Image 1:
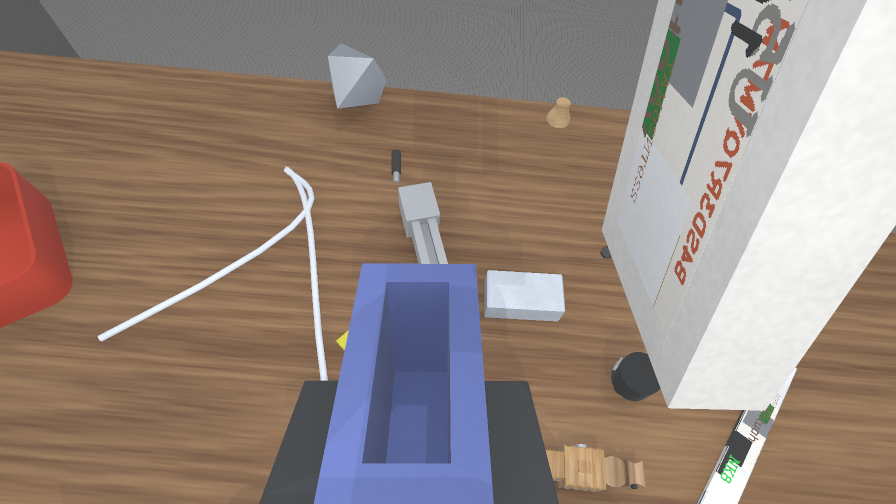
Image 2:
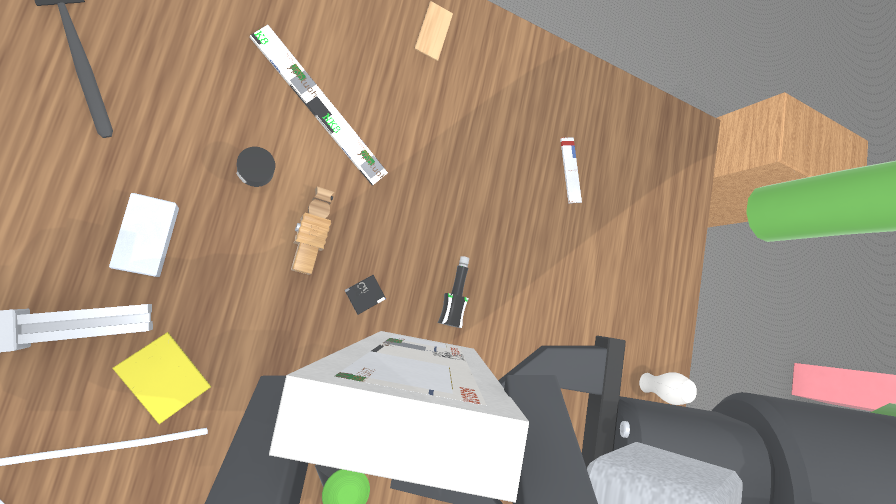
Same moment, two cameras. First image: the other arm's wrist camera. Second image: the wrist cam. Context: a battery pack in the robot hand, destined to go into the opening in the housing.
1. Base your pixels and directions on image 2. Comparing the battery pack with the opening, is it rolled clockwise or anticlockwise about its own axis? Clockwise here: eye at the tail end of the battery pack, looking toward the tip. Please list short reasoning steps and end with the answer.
Across its tip, its midline runs from [378, 345] to [471, 363]
Matched to the opening, that would run from [377, 347] to [471, 362]
So it's rolled about 2° clockwise
Answer: clockwise

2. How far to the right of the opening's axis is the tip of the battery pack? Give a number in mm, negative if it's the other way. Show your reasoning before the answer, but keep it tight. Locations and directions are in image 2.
Tip at [424, 354], opening at [407, 446]
Gap along the axis ≈ 11.3 mm
Pushed straight in, it lands at [425, 351]
Its miss has a component of 17.5 px to the right
Scale that way ≈ 3.07 px/mm
Offset = 17.5 / 3.07 = 5.7 mm
Answer: 5.7

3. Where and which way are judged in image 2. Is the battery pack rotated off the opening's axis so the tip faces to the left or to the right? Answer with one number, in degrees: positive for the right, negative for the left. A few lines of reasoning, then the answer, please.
Tip at [424, 354]
50 mm back along its center line: [417, 380]
If it were straight, that would be at [419, 378]
The difference has a component of 2.5 px to the left
At about 4.87 px/mm, that's 2.5 / 4.87 = 0.5 mm
Its tail end leans asin(0.5 / 50) = 1° that way, so its tip points to the right
Answer: 1

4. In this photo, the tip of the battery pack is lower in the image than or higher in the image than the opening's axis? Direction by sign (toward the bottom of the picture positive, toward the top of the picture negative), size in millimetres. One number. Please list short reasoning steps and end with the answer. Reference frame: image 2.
Tip at [424, 354], opening at [407, 446]
Gap along the axis ≈ 11.3 mm
Pushed straight in, it lands at [425, 351]
Its miss has a component of 95.1 px toward the top of the picture
Scale that way ≈ 3.15 px/mm
Offset = 95.1 / 3.15 = 30.2 mm
Answer: -30.2

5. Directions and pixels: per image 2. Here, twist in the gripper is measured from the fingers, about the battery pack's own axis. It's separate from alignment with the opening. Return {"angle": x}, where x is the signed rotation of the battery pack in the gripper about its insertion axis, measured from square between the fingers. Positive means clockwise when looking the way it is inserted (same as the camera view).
{"angle": 11}

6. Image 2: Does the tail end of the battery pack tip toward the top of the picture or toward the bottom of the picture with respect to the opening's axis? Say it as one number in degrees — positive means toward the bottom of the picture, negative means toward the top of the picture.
0
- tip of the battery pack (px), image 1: [666, 303]
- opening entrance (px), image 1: [413, 356]
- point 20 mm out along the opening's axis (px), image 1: [407, 239]
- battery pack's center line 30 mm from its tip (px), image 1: [771, 39]
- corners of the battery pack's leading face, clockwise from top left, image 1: [601, 231], [666, 232], [764, 411], [667, 409]
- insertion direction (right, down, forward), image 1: [-0.01, 0.78, 0.63]
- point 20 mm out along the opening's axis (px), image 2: [403, 466]
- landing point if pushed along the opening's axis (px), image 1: [642, 363]

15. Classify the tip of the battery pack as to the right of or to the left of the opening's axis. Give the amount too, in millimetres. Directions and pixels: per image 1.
right, 29.9 mm

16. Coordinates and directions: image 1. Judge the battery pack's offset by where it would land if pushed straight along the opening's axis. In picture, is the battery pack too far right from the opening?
Yes

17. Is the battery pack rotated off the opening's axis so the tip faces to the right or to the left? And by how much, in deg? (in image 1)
right, 1°
